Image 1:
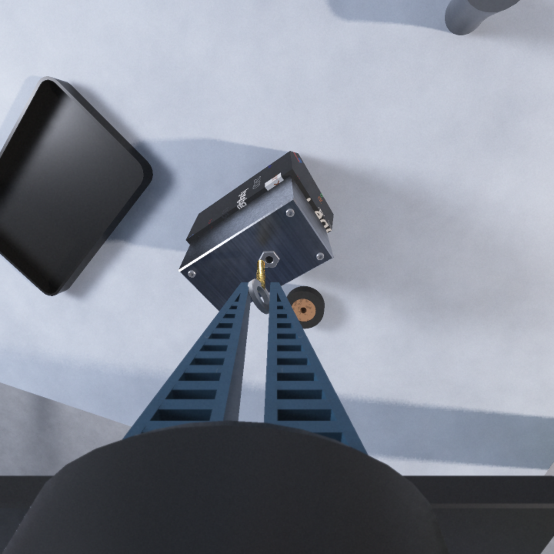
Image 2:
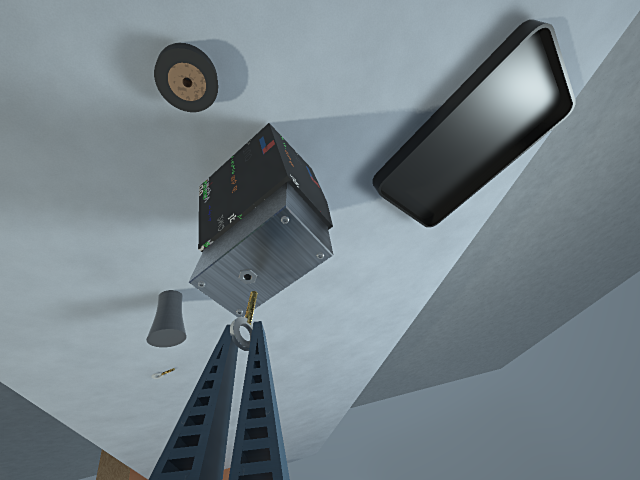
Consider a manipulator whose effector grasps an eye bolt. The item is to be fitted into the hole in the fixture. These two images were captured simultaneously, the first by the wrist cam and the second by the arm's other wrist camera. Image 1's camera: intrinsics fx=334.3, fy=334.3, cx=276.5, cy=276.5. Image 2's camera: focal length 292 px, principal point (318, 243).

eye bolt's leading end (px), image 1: (260, 263)
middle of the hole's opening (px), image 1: (269, 260)
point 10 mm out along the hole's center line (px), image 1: (268, 270)
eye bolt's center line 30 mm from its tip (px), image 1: (260, 299)
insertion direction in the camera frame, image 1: [0.00, -0.55, 0.83]
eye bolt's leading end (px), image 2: (254, 293)
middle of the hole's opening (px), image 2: (247, 277)
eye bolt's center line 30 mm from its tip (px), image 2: (244, 336)
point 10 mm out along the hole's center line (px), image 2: (245, 288)
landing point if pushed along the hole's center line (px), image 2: (255, 282)
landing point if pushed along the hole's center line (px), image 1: (261, 253)
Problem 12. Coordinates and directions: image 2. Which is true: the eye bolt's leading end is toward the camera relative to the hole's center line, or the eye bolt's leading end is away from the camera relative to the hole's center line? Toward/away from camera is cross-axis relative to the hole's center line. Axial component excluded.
away
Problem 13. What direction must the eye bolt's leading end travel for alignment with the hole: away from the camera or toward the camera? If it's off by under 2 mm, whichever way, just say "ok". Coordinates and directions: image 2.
toward
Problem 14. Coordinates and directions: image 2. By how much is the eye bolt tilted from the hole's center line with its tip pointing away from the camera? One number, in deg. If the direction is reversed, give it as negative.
-1
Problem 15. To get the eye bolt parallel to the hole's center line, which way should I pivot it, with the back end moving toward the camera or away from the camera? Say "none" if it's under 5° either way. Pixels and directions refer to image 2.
none
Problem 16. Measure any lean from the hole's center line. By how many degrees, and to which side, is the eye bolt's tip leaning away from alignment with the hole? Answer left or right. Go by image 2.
2 degrees, right
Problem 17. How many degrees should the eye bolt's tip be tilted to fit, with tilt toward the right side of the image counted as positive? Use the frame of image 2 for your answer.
-2°
